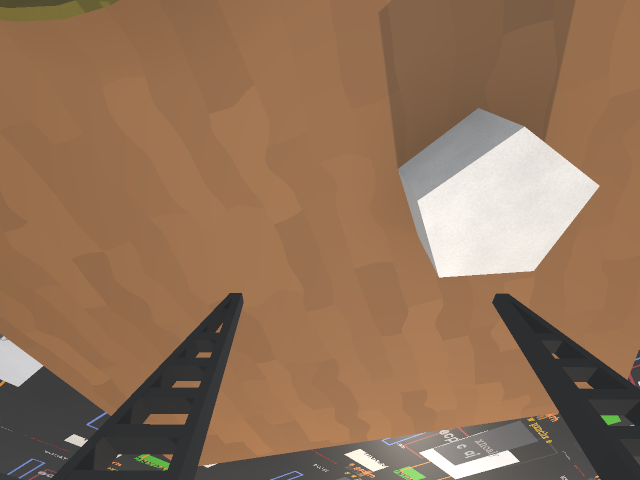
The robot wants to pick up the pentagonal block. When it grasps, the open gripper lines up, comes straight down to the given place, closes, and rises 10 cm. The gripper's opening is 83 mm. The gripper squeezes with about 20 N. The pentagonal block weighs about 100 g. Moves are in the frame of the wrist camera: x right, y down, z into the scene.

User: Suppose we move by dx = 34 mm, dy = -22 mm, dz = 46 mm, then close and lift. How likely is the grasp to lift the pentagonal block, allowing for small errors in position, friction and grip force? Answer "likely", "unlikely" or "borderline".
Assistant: unlikely

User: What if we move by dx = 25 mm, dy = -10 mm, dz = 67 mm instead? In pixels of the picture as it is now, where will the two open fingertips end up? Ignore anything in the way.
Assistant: [319, 257] and [469, 257]

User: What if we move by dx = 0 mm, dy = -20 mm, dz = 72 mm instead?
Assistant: [275, 239] and [421, 239]

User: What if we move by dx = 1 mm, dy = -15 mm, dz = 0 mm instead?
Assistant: [245, 251] and [497, 251]

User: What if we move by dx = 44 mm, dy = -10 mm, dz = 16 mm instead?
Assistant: [367, 262] and [583, 262]
